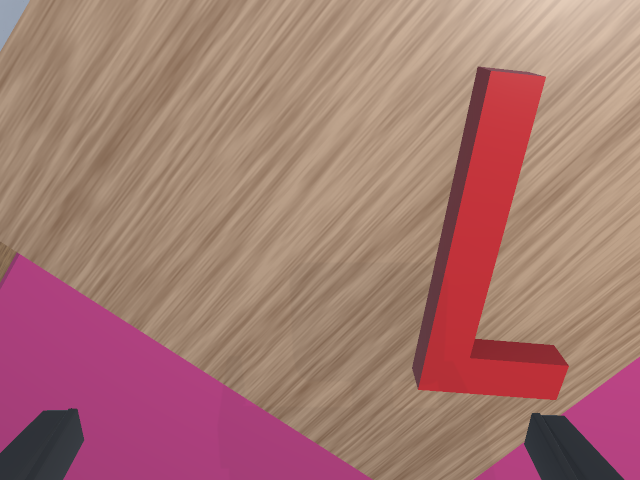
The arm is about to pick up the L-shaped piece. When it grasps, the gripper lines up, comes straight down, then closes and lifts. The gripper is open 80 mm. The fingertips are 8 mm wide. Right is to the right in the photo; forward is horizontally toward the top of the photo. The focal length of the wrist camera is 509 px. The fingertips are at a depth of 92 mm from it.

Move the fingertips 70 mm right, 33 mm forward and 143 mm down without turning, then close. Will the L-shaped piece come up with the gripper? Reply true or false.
true

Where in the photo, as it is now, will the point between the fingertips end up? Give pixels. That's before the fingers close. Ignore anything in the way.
(480, 105)

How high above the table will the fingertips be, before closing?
8 mm

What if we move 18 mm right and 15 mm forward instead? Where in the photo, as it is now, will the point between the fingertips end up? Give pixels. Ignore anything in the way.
(410, 358)

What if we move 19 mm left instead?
(200, 426)

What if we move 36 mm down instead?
(308, 317)

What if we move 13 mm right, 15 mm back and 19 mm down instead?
(364, 416)
